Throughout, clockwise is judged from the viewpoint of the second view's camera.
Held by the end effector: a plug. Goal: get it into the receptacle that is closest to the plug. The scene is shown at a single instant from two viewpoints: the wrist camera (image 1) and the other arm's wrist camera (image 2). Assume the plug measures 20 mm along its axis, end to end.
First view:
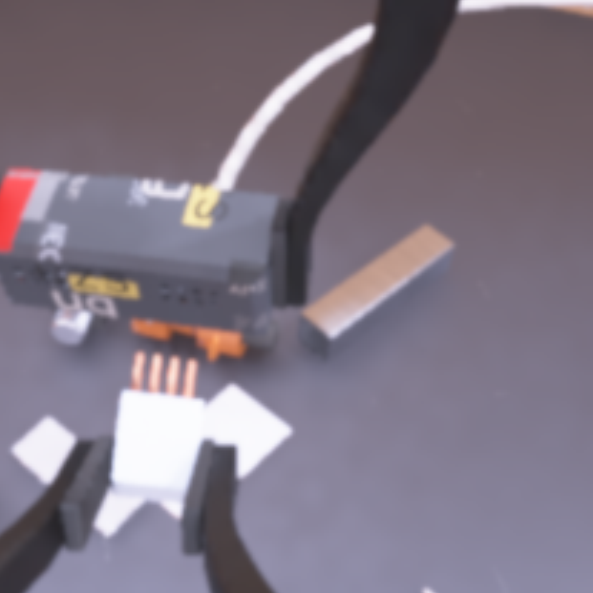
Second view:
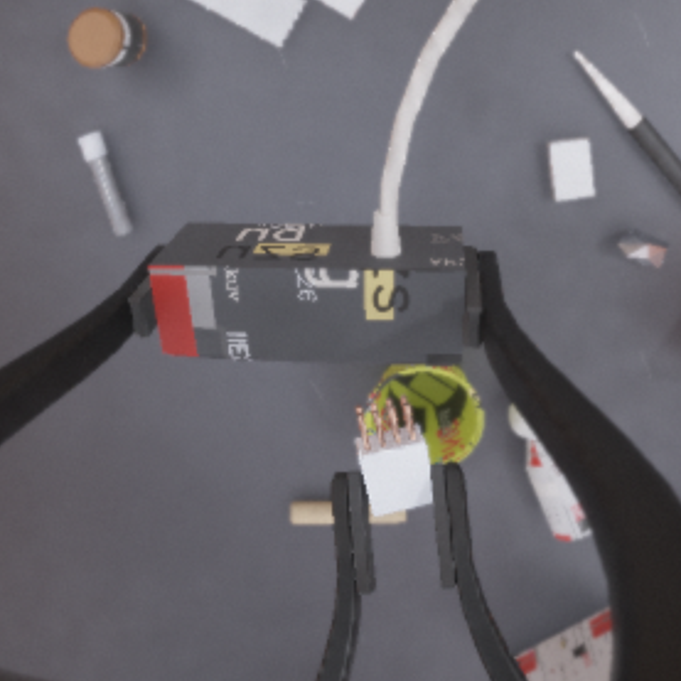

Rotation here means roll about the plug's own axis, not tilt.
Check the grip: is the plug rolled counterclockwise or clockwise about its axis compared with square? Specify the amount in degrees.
Counterclockwise, 14 degrees
